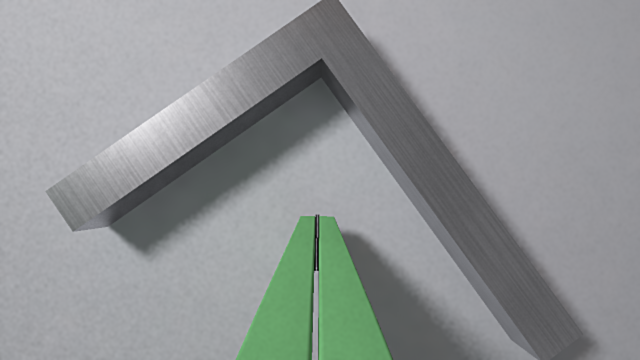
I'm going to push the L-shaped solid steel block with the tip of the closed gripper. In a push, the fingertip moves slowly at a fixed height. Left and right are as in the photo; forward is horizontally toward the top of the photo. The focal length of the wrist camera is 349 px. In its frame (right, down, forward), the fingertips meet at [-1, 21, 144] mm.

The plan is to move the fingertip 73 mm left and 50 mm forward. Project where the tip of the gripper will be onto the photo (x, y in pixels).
[142, 112]

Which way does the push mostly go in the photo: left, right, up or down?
left

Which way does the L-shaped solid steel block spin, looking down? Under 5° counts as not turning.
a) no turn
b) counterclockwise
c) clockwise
c
